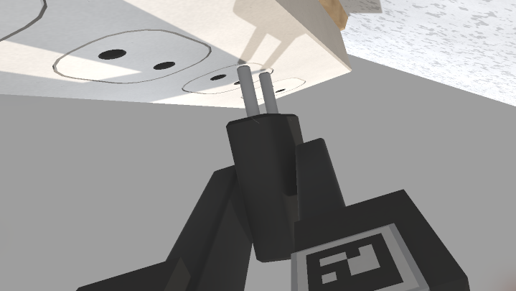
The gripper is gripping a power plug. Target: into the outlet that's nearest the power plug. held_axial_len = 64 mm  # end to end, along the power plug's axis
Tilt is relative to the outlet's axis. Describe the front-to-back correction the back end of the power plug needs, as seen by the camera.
Leaning toward the camera
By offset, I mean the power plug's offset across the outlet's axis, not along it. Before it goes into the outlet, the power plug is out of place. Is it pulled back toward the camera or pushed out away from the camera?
Pulled back
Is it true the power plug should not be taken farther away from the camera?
No
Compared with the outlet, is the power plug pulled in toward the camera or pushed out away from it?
Pulled in
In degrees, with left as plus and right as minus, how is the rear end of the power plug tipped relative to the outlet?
+5°
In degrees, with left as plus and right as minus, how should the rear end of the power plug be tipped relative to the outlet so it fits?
-5°
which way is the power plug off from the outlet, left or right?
right
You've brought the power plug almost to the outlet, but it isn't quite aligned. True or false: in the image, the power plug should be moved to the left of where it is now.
True
